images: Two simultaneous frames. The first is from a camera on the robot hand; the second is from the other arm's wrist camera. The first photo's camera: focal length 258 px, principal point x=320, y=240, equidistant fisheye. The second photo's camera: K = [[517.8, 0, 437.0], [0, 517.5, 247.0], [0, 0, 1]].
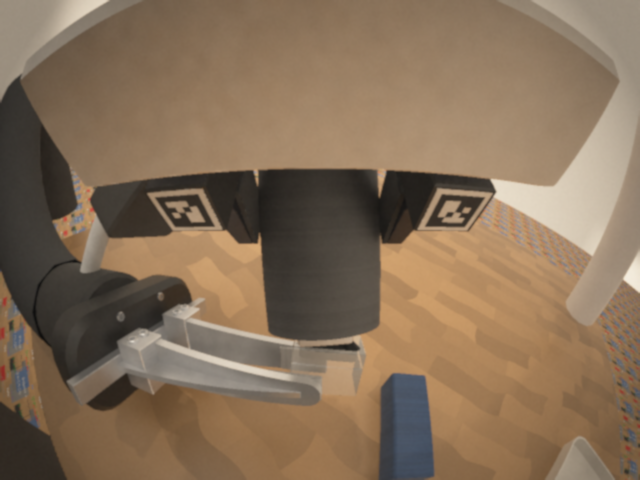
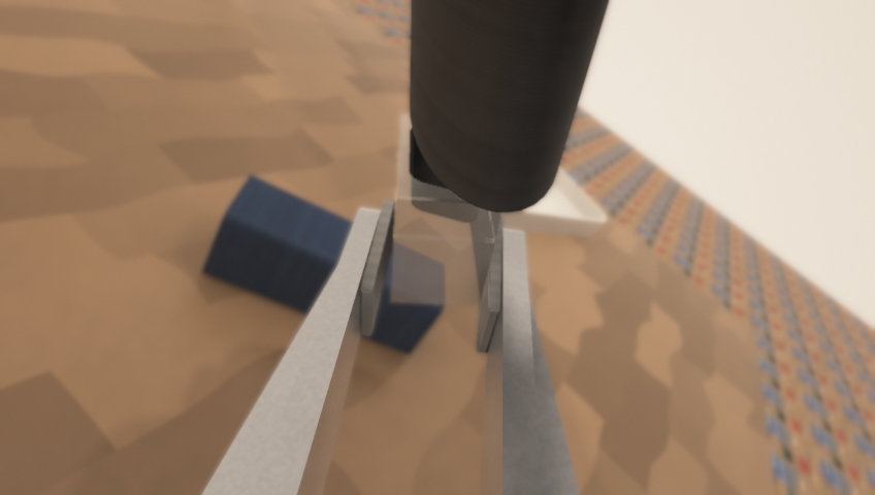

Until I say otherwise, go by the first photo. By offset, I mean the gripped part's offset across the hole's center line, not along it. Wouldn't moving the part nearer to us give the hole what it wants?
No
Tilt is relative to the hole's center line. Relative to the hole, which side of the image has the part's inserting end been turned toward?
Right
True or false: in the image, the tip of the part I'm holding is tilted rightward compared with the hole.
True
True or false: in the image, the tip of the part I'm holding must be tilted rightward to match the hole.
False
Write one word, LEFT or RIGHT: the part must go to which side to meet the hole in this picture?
RIGHT
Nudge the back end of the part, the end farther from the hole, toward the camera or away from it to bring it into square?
Toward the camera
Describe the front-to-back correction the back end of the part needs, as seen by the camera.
Leaning toward the camera
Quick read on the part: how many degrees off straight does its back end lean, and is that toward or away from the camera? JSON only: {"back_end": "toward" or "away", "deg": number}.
{"back_end": "away", "deg": 2}
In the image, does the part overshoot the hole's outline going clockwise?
No.
